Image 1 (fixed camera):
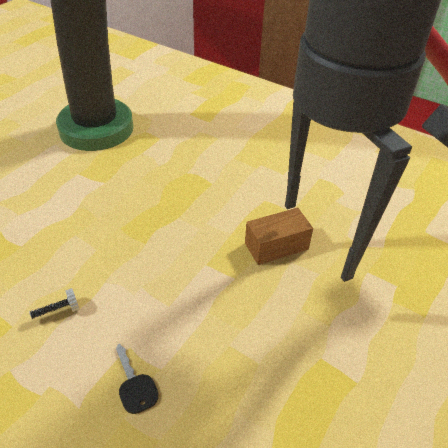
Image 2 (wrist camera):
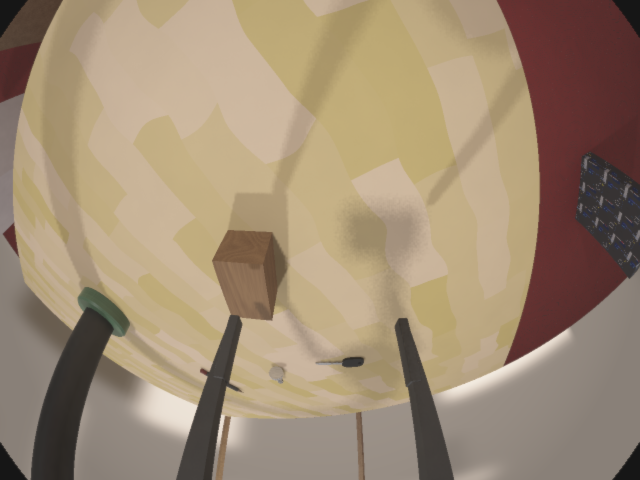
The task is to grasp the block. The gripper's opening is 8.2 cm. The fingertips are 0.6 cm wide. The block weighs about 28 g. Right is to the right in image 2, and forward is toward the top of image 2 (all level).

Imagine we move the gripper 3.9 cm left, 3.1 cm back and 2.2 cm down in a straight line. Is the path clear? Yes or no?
Yes
